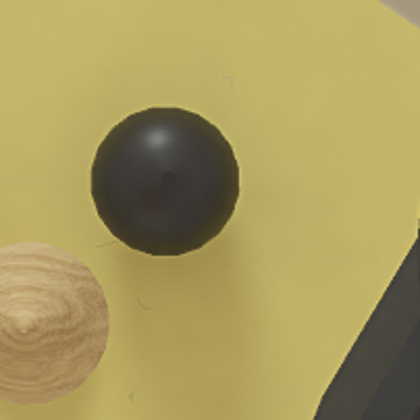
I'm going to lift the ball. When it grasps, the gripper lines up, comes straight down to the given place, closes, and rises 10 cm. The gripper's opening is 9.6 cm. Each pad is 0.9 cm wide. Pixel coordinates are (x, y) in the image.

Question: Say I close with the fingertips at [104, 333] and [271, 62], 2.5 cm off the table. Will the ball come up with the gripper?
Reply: Yes.
